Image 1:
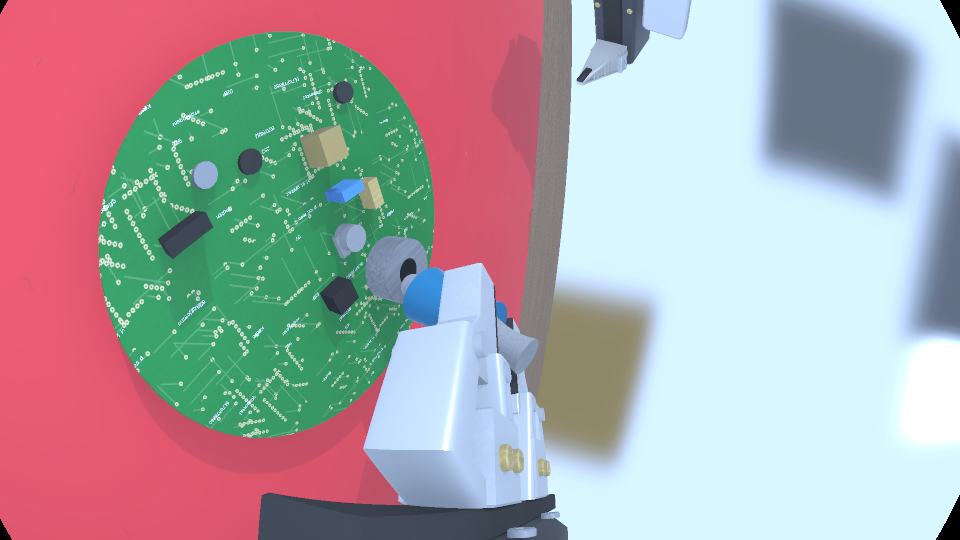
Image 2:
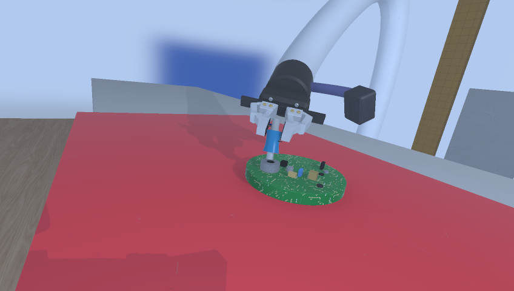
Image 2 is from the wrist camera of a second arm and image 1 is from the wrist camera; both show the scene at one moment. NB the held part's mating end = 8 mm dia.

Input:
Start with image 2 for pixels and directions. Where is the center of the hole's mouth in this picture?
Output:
[270, 161]
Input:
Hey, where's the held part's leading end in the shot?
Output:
[269, 159]
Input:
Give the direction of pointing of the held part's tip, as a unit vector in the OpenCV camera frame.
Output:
[-0.17, 0.99, 0.01]
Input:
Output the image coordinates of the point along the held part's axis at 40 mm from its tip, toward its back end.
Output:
[275, 125]
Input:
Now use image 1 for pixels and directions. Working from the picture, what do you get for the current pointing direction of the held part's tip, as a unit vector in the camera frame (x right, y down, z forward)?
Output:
[-0.75, -0.37, 0.55]
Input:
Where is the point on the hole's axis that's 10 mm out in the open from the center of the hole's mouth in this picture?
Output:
[433, 276]
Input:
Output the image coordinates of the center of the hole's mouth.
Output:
[408, 271]
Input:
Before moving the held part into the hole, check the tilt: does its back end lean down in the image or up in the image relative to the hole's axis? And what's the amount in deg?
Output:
Down, 14°
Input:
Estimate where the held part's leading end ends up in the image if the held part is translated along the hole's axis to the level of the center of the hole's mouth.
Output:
[406, 283]
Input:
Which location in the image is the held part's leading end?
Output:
[409, 284]
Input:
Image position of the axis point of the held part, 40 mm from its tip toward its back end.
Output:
[506, 344]
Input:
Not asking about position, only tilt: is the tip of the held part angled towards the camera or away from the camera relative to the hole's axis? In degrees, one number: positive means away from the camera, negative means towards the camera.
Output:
7
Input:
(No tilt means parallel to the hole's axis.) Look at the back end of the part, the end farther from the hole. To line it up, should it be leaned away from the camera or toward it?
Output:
Away
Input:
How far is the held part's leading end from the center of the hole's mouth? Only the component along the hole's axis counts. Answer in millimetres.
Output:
1 mm
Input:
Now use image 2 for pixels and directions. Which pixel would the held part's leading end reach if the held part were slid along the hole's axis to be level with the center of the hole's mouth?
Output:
[269, 160]
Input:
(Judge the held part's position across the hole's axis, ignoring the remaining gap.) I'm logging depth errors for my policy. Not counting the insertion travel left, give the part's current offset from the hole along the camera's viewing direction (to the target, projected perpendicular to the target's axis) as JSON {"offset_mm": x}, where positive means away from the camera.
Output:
{"offset_mm": 4}
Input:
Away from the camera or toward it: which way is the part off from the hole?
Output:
away
